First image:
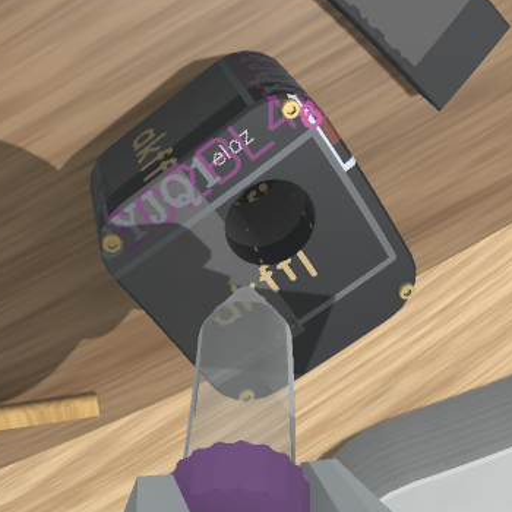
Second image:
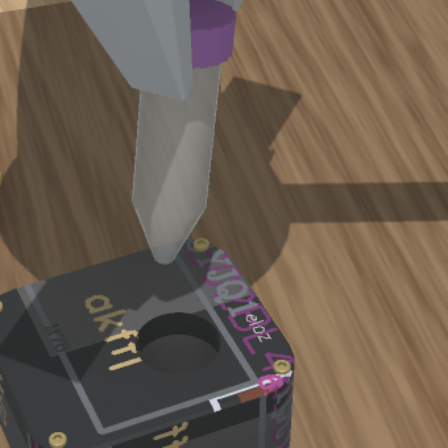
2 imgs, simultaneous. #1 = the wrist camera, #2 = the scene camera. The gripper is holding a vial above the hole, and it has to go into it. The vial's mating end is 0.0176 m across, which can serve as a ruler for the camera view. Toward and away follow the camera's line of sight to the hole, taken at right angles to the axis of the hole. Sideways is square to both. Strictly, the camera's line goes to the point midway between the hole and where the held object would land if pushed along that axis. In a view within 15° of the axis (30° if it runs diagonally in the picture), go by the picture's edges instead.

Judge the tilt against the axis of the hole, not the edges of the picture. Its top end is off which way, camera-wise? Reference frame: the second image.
Away from the camera.

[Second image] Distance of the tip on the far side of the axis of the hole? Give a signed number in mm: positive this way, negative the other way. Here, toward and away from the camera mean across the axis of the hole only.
11

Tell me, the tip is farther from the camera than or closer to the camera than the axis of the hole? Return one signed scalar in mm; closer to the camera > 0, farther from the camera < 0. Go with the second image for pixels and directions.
-11

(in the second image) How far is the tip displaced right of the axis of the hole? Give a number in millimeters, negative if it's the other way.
-3

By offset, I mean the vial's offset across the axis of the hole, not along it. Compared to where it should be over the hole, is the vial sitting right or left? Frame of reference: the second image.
left

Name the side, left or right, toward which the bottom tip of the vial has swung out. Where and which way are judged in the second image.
left

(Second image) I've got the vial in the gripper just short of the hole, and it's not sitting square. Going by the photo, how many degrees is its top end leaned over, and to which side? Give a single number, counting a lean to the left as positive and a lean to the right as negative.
-6°

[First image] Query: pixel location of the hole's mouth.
[270, 223]

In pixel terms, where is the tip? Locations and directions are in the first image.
[245, 295]

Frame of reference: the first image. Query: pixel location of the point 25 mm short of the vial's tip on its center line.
[244, 372]

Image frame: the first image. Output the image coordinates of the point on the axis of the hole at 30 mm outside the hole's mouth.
[310, 304]

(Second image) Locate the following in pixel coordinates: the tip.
[163, 259]

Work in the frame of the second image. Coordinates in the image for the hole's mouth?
[177, 342]

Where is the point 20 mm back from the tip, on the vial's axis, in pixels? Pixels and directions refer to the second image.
[170, 186]

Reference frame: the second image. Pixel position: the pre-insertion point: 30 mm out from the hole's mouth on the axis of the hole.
[175, 252]

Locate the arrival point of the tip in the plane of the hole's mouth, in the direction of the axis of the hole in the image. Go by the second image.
[165, 312]

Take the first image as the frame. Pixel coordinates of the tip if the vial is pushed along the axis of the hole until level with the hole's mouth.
[227, 248]
